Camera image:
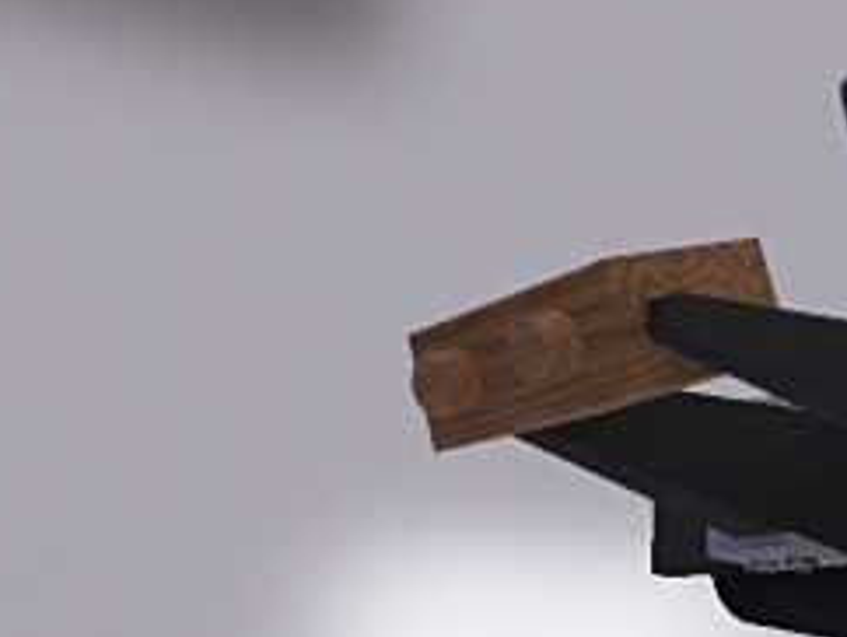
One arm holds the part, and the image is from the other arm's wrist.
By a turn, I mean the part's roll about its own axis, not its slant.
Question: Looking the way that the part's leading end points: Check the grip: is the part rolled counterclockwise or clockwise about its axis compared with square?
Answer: Clockwise

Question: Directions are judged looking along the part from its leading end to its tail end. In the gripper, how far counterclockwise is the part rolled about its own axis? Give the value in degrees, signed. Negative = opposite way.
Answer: 4
